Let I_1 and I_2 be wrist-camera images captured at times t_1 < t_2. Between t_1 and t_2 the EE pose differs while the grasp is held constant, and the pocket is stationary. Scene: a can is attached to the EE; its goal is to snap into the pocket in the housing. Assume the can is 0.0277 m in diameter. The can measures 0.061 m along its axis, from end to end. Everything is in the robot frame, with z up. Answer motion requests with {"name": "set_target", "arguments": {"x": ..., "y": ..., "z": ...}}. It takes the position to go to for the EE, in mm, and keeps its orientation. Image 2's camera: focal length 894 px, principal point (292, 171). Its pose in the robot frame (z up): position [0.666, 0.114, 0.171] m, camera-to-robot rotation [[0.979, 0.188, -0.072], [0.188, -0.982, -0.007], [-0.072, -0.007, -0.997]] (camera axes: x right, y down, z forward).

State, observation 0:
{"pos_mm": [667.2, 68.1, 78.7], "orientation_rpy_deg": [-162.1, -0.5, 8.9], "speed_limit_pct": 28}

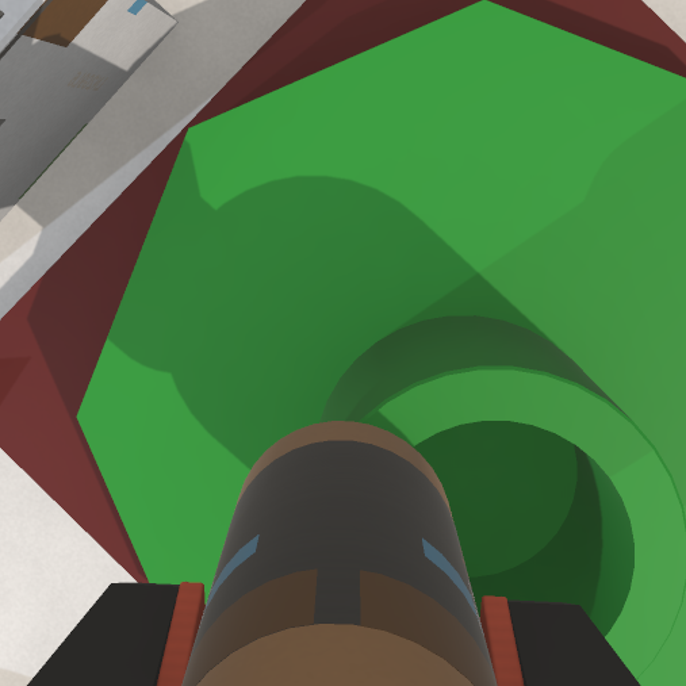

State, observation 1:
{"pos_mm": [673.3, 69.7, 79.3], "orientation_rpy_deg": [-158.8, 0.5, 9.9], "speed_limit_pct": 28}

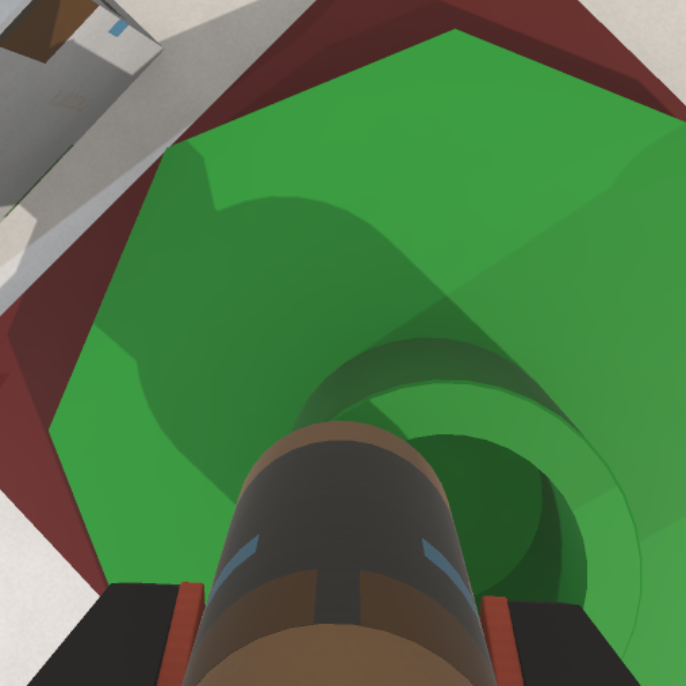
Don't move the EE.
{"name": "set_target", "arguments": {"x": 673.3, "y": 69.7, "z": 79.3}}
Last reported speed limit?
28%
